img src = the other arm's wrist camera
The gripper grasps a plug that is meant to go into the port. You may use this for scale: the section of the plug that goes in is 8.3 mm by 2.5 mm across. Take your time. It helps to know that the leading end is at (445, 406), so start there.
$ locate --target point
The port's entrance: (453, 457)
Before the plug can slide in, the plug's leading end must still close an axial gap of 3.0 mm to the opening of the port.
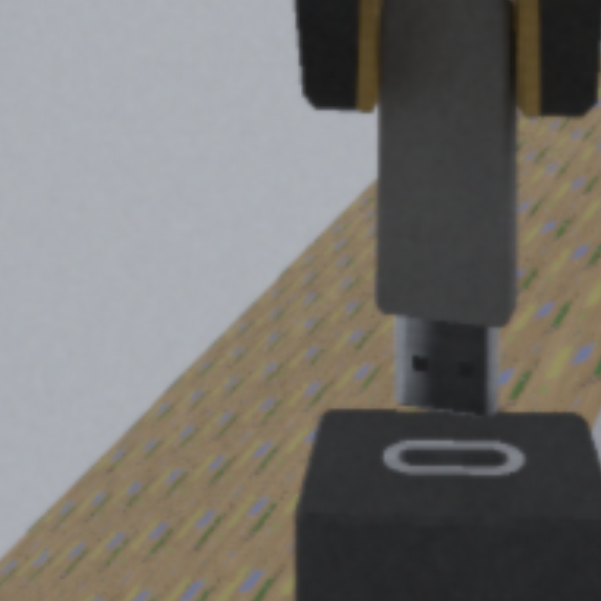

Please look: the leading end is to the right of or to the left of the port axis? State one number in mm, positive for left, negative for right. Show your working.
Leading end at (445, 406), port at (453, 457)
Gap along the axis ≈ 3.0 mm
Pushed straight in, it lands at (446, 448)
Its miss has a component of 6.4 px left
Scale that way ≈ 12.95 px/mm
Offset = 6.4 / 12.95 = 0.5 mm
Answer: +0.5
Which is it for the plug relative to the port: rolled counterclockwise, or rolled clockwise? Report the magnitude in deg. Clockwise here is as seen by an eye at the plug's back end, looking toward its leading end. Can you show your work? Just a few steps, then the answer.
Across its leading end, its midline runs from (395, 399) to (497, 414)
Matched to the port, that would run from (393, 404) to (498, 409)
So it's rolled about 13° clockwise
Answer: Clockwise, 13 degrees
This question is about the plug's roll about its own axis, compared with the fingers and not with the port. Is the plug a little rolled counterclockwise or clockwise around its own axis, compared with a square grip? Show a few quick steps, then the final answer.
Across its leading end, its midline runs from (395, 399) to (497, 414)
Square in the fingers, that would run from (393, 404) to (498, 409)
So it's rolled about 13° clockwise
Answer: Clockwise
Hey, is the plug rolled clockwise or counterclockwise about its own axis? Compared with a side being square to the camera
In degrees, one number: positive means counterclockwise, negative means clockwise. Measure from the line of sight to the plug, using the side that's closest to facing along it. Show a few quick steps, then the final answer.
Across its leading end, its midline runs from (395, 399) to (497, 414)
Square to the camera, that would run from (393, 404) to (498, 409)
So it's rolled about 12° clockwise
Answer: -12
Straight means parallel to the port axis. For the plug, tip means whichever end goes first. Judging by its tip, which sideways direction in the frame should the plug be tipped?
Right
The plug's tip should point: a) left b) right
b
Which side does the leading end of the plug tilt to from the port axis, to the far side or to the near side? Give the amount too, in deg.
Near side, 1 degree
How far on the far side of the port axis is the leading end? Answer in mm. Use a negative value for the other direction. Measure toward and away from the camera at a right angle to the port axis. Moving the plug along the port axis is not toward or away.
+1.5
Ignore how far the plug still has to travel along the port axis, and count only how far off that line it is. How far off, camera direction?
1.5 mm too far from the camera.
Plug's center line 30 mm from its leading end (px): (448, 16)
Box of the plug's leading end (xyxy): [394, 395, 498, 418]
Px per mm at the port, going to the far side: 6.6
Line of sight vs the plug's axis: 69 degrees
